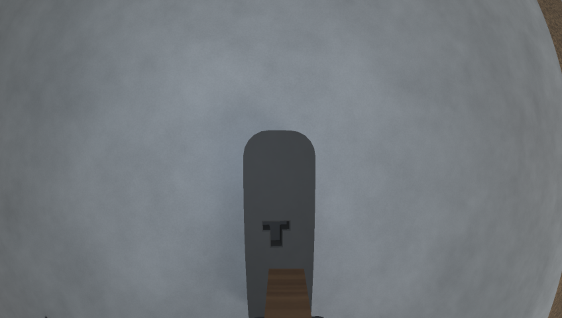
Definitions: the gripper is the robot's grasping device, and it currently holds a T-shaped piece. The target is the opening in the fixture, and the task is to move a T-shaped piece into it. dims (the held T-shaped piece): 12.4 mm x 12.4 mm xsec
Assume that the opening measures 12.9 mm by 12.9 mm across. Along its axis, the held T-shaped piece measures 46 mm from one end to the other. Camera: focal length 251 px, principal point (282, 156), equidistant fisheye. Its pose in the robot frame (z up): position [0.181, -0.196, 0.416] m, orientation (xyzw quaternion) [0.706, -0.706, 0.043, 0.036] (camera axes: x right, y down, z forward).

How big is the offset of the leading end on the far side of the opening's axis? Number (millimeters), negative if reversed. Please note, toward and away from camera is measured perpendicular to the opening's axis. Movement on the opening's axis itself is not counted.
8

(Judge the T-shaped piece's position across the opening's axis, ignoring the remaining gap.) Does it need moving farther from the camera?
No.

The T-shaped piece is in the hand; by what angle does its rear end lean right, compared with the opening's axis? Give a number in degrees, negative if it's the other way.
-8

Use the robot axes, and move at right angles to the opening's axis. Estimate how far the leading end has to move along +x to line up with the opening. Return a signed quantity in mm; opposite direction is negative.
8

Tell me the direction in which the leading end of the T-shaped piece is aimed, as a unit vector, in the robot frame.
[0.11, -0.11, -0.99]

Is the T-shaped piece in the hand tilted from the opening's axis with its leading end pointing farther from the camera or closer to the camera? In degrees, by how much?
4° closer

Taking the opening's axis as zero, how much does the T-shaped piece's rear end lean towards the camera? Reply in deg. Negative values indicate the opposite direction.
-4
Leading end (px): (286, 282)
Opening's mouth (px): (276, 234)
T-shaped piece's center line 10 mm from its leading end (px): (286, 299)
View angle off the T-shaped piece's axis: 34°
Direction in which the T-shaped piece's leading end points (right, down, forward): [0.00, -0.10, 1.00]
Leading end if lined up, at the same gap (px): (285, 263)
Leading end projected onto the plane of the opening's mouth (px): (276, 249)
